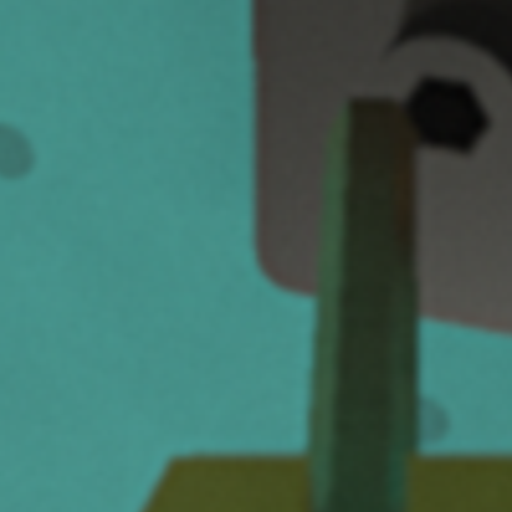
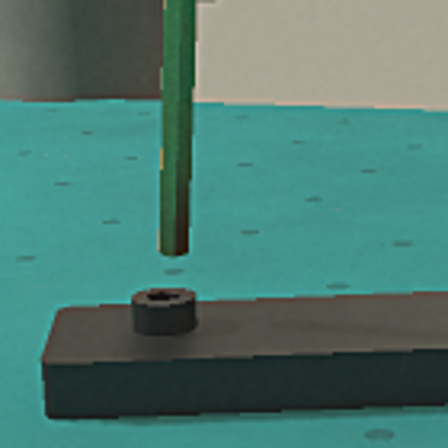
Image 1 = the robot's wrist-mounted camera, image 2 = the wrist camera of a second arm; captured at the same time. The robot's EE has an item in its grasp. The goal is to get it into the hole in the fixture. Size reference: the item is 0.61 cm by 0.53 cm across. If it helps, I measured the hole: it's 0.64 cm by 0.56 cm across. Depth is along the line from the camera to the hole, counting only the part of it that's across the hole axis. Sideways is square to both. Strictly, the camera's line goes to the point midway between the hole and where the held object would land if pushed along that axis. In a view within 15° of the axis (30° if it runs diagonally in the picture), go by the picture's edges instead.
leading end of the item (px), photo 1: (372, 131)
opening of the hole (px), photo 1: (445, 116)
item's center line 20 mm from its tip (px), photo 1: (368, 269)
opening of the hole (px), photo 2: (163, 296)
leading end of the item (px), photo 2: (173, 250)
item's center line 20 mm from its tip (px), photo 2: (176, 149)
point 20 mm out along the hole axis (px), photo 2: (157, 185)
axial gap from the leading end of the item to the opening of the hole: 8 mm
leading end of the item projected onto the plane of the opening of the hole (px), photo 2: (175, 291)
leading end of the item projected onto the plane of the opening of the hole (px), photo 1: (405, 81)

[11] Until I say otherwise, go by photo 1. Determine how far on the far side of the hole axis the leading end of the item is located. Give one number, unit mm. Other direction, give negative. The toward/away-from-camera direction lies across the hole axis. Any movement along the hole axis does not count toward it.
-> -1

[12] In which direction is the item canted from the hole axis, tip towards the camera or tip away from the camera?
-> away

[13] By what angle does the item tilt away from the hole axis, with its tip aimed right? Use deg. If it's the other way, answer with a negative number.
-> -13

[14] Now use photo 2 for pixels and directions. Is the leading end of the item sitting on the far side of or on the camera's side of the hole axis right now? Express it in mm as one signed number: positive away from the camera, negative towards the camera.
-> 3

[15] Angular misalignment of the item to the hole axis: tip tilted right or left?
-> left

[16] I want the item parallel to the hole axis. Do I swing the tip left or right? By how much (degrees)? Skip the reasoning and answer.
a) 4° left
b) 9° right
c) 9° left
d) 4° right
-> d
